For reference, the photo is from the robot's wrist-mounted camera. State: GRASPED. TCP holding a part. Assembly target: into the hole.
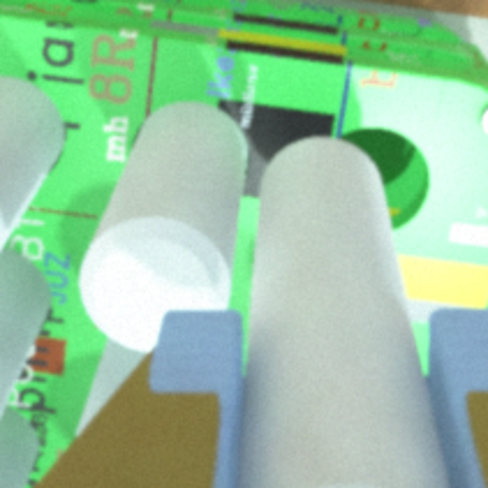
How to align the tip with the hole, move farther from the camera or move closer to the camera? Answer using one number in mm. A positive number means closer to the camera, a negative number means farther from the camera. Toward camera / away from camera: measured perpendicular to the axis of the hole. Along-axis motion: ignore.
-5.5
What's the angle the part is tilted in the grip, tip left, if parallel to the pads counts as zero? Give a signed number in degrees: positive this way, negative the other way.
0.2
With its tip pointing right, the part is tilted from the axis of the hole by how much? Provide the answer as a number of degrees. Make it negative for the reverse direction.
-0.2
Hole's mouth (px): [371, 182]
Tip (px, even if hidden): [320, 190]
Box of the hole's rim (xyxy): [313, 126, 430, 235]
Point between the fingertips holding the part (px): [334, 384]
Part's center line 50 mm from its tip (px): [333, 367]
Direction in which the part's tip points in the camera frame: [-0.01, -0.30, 0.95]
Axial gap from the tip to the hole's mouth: 14.3 mm
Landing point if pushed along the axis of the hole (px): [318, 157]
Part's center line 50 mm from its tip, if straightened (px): [331, 371]
